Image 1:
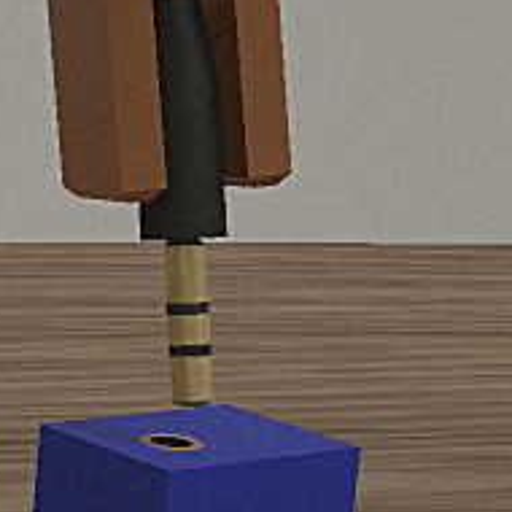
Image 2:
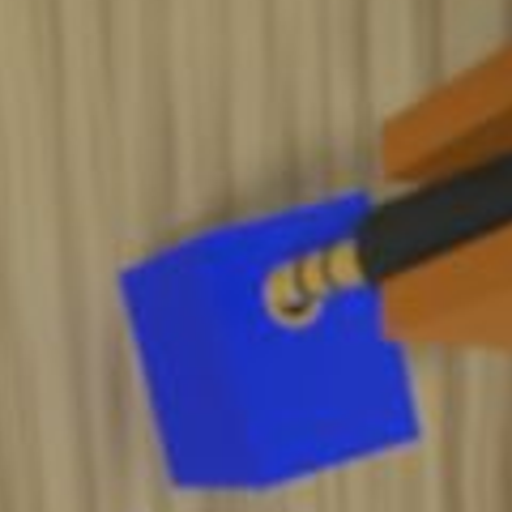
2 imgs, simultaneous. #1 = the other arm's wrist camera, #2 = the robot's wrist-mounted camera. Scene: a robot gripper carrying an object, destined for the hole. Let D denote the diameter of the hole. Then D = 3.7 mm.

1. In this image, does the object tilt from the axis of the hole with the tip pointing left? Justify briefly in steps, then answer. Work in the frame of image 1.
Tip at (192, 405)
30 mm back along its center line: (173, 47)
If it were straight, that would be at (227, 47)
The difference has a component of 54.2 px left
At about 12.3 px/mm, that's 54.2 / 12.3 = 4.4 mm
Its tail end leans asin(4.4 / 30) = 8° that way, so its tip points right
So: no
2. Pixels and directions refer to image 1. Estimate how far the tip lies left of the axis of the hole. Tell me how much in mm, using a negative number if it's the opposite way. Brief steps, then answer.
Tip at (192, 405), hole at (171, 442)
Gap along the axis ≈ 4.0 mm
Pushed straight in, it lands at (188, 451)
Its miss has a component of 18.1 px right
Scale that way ≈ 12.0 px/mm
Offset = 18.1 / 12.0 = 1.5 mm
So: -1.5
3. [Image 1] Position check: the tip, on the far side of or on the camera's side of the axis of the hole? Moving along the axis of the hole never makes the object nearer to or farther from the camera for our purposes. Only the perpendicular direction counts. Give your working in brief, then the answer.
Image 1: tip at (192, 405), hole at (171, 442)
Image 2: tip at (281, 287), hole at (294, 294)
Let g be the gap along the axis, d the offset away from image 1's camera, and s the offset to the right in image 1
s ≈ 1.5 mm
In image 1 it looks 3.2 mm out along the axis: 0.97 g + 0.23 d = 3.2
In image 2 it looks -0.8 mm across the axis (down is positive): 0.71 d + 0.71 s = -0.8
Solving: g = 3.9 mm, d = -2.6 mm
So: camera's side
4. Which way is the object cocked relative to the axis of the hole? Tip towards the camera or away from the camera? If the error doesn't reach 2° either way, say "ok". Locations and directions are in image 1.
towards
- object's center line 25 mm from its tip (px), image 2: (500, 215)
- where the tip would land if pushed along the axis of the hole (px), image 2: (261, 294)
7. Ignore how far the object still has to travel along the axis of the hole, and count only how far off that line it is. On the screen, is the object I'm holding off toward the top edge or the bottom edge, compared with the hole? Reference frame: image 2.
top
